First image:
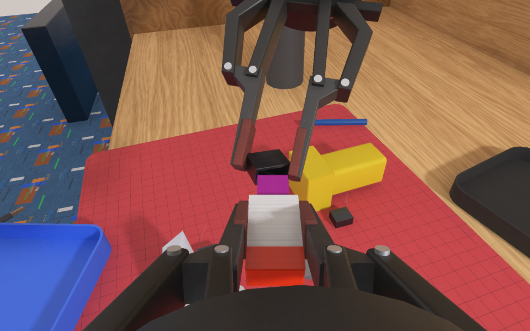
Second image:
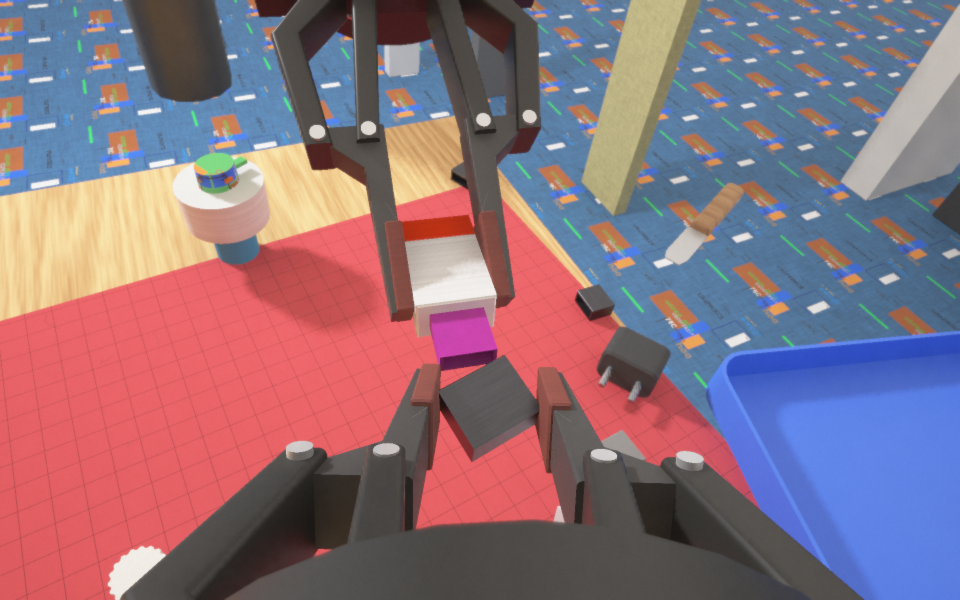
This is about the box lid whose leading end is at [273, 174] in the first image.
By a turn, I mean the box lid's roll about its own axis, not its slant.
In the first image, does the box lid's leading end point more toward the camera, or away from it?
Toward
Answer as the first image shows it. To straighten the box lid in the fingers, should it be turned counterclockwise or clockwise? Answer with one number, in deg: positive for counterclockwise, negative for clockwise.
-3
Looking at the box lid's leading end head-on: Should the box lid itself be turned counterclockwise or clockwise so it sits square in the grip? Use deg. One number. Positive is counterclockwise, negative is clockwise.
-3
